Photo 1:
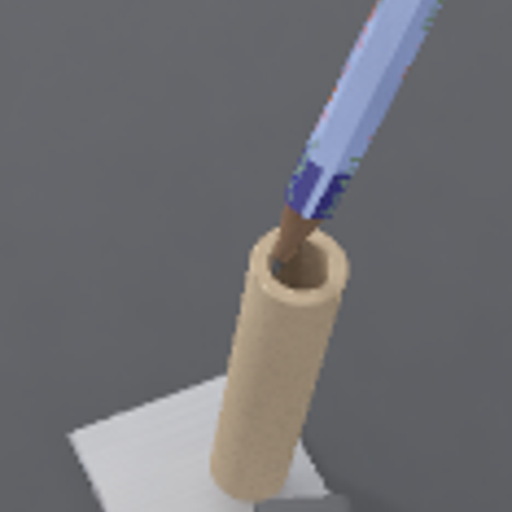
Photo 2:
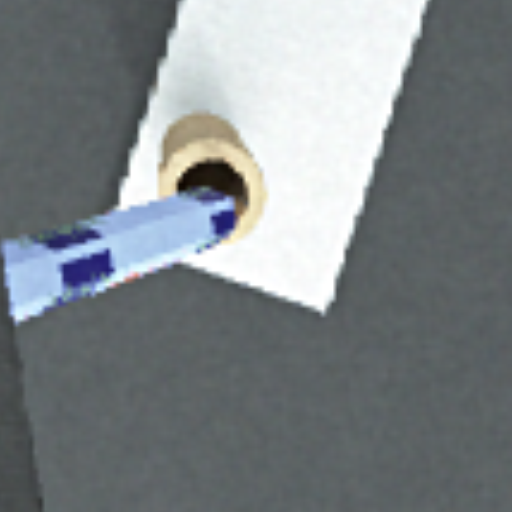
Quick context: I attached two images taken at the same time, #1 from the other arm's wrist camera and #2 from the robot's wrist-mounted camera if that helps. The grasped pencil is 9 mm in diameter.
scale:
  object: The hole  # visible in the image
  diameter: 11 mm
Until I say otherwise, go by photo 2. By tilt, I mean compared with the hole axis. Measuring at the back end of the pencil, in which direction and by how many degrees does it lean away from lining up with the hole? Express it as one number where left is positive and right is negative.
+21°

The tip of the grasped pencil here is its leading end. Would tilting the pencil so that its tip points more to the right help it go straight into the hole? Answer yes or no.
no

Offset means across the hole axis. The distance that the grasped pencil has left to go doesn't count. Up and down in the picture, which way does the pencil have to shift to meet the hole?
Up

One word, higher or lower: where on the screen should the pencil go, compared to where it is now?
higher

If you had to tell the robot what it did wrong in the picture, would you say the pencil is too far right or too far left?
I'd say it's too far right.

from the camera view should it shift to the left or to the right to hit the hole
to the left

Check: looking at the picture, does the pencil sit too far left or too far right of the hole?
Too far right
